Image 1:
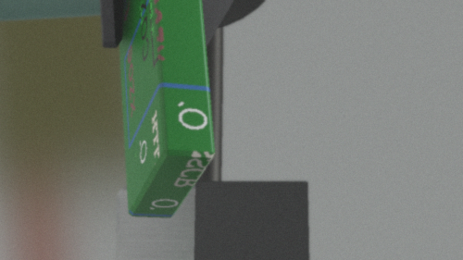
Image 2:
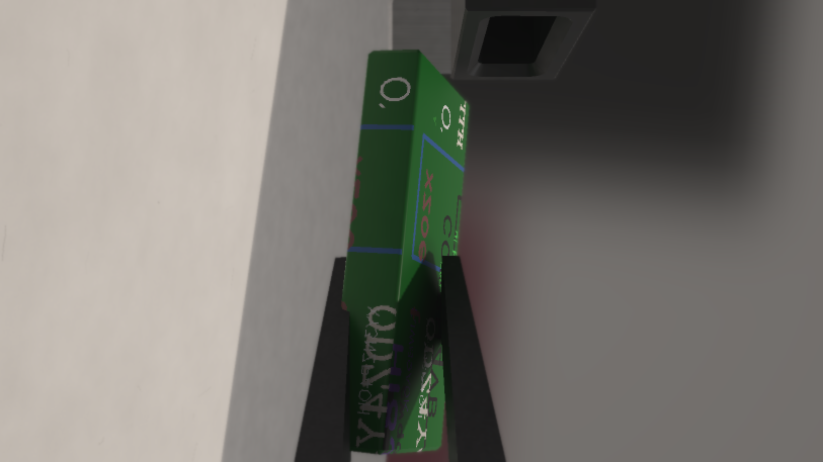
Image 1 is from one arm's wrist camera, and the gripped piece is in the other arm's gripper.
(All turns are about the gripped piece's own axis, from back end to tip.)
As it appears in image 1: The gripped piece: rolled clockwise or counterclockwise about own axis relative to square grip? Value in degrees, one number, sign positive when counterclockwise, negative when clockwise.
-19
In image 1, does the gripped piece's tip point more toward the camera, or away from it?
toward
